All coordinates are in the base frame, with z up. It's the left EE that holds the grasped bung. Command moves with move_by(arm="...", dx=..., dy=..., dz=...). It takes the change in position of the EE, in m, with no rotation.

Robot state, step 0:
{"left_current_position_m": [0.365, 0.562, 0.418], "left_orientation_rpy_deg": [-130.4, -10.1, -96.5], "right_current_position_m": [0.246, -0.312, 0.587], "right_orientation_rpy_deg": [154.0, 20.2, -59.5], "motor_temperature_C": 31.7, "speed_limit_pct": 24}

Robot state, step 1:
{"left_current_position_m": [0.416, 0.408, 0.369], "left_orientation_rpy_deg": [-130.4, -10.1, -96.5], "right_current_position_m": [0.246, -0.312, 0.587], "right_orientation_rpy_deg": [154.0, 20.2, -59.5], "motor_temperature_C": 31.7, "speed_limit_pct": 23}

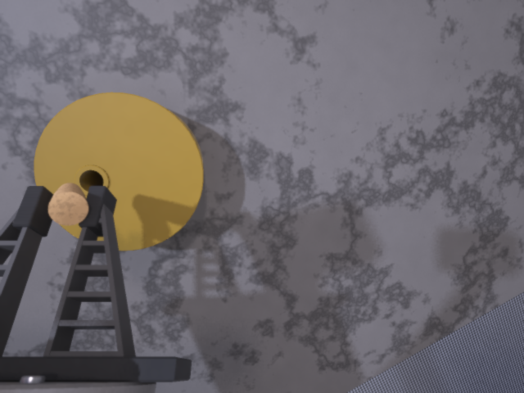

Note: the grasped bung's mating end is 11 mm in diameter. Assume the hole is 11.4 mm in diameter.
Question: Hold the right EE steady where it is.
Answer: move_by(arm="right", dx=0.000, dy=0.000, dz=0.000)
